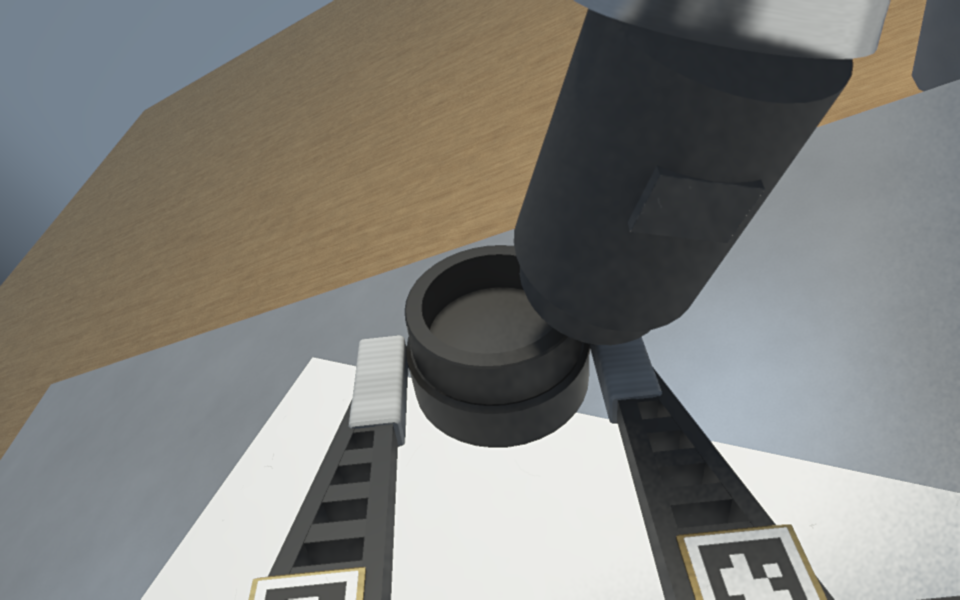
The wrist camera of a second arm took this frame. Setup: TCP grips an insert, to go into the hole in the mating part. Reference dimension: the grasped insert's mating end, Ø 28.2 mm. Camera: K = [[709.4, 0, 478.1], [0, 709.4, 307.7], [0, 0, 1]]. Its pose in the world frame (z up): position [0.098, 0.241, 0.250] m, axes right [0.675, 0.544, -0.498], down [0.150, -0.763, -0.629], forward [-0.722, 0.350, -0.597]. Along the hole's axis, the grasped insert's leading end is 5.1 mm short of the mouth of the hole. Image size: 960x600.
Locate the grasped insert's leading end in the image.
x=590, y=286

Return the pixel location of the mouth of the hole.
x=492, y=300

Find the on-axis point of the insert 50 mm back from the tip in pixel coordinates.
x=706, y=55

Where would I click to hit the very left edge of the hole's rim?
x=421, y=303

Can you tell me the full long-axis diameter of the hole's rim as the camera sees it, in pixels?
144 px

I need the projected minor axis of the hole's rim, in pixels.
98 px

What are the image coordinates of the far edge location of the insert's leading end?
x=587, y=235

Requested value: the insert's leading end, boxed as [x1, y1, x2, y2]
[521, 234, 657, 345]

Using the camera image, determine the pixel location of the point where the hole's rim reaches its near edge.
x=491, y=353

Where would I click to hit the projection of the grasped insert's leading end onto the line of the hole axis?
x=490, y=281

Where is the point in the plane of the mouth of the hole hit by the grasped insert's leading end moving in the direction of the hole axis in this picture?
x=589, y=306

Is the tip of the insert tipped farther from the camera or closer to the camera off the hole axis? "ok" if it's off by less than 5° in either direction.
farther

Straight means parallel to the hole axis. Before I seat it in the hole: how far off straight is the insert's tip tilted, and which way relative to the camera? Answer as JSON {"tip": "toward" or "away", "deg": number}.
{"tip": "away", "deg": 8}

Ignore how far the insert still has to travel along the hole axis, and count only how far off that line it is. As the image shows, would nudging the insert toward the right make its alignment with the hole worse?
Yes

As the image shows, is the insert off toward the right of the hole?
Yes

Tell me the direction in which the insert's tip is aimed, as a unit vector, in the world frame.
[-0.60, -0.29, -0.75]

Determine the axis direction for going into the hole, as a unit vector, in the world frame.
[-0.33, -0.26, -0.91]

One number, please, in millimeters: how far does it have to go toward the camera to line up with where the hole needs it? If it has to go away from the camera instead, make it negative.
-2.9 mm

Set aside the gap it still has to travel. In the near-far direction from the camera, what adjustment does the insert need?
Move it farther from the camera.

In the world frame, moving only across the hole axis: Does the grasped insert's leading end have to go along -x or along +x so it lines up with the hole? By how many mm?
-x, 15.6 mm

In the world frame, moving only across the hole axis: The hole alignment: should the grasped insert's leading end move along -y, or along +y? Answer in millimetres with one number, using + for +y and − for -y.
-8.0
